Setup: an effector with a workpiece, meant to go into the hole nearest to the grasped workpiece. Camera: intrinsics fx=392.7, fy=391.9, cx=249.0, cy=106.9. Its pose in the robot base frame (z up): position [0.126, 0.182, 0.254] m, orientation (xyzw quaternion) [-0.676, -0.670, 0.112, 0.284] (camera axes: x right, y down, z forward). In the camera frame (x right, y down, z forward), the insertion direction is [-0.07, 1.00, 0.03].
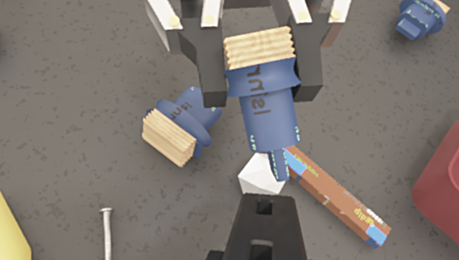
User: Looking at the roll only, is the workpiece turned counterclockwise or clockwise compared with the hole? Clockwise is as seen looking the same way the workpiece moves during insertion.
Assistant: Counterclockwise

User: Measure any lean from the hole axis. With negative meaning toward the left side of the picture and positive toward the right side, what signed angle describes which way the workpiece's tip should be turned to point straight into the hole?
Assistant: -15°

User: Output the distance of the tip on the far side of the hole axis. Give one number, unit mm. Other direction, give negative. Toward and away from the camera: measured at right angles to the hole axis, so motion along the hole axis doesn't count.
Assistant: 5.5

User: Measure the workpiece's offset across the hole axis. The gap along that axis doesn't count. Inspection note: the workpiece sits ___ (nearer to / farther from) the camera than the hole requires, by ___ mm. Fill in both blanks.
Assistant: Farther from, 5.5 mm

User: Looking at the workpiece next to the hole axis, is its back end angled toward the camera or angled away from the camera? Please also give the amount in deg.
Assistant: Toward, 5°

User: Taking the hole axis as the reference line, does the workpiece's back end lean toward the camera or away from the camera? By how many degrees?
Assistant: Toward, 5°

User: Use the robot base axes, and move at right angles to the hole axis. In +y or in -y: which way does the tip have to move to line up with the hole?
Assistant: -y

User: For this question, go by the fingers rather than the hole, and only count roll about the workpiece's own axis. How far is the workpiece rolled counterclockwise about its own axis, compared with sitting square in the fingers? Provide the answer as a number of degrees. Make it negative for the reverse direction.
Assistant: -2

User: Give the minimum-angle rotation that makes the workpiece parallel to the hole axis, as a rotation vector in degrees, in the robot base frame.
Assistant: [-9, 0, -13]

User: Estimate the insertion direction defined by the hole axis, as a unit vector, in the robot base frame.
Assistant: [0.82, 0.00, -0.57]

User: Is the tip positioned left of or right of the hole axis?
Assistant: Right

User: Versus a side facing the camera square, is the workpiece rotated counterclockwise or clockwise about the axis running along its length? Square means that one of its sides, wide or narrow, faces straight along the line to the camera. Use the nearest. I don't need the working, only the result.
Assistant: Counterclockwise
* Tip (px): (279, 175)
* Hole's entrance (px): (264, 206)
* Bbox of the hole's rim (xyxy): [255, 198, 272, 214]
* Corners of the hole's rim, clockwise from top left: (257, 198), (272, 200), (272, 214), (255, 213)
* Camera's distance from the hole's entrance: 17.4 cm
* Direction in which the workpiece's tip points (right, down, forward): [0.20, 0.98, 0.10]
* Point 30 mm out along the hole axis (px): (269, 136)
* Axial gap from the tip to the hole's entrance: 12.9 mm
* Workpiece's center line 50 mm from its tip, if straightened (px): (288, 62)
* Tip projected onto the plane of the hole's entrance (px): (277, 204)
